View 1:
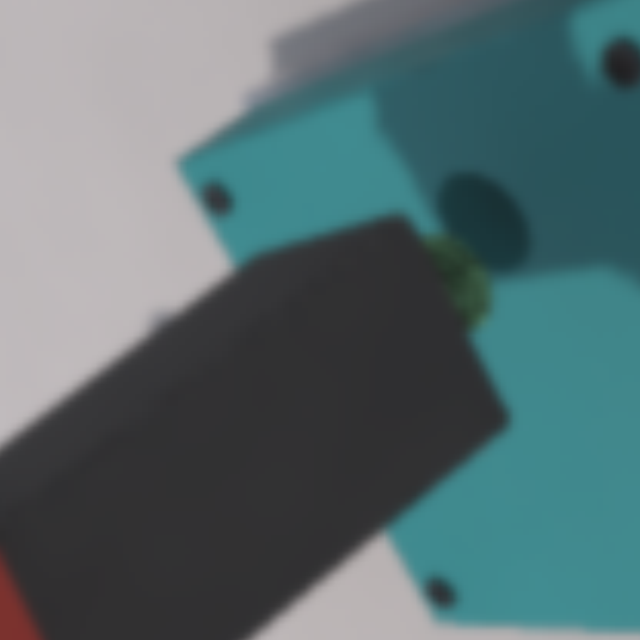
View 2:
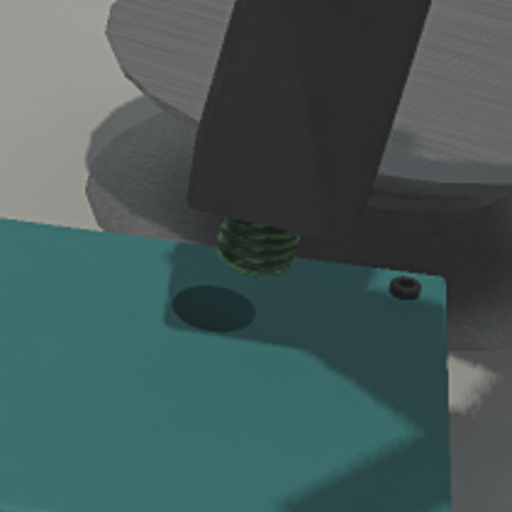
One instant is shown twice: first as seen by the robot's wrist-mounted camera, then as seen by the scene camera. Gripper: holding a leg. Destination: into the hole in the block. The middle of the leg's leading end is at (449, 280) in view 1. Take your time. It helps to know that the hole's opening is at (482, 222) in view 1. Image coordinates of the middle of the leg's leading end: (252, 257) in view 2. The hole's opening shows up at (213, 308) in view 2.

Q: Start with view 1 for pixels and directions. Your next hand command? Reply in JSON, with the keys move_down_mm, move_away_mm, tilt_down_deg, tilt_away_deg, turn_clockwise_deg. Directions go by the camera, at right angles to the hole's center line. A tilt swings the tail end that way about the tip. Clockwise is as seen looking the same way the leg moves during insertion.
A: {"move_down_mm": -2.3, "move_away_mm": 3.0, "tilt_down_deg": 0, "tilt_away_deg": 6, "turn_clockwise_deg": 0}
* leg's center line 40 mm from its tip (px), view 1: (145, 519)
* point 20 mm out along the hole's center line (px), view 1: (335, 336)
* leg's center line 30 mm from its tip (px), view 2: (317, 42)
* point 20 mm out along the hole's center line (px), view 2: (238, 172)
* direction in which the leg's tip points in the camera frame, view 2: [-0.15, 0.76, 0.63]
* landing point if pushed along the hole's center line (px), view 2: (241, 317)
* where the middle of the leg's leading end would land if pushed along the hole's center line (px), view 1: (515, 228)
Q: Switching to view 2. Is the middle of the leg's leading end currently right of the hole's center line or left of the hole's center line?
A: right
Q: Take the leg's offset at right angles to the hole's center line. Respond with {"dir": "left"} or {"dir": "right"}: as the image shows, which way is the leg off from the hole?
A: {"dir": "right"}
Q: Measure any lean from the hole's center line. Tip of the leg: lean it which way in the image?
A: Right
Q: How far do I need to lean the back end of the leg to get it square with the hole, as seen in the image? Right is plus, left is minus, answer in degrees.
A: -6°
